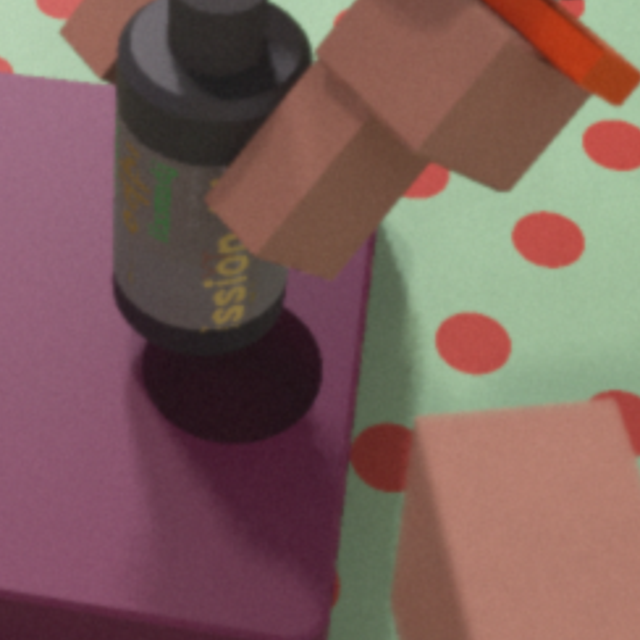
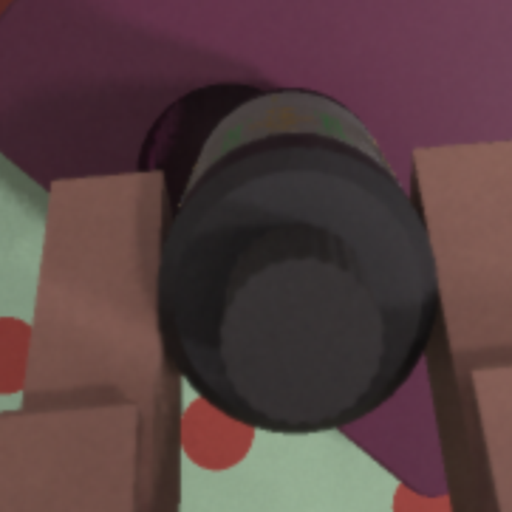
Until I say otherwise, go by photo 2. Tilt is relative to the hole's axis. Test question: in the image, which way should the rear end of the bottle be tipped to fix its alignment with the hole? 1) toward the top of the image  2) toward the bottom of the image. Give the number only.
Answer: 1
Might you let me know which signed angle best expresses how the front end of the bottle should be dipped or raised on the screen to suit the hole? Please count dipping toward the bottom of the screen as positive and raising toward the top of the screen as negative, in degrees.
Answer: +4°
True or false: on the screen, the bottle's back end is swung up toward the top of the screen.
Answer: False
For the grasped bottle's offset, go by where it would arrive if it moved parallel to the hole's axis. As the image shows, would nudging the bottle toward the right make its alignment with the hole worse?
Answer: Yes
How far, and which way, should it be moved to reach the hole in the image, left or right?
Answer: 10 mm left
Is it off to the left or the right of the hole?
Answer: right
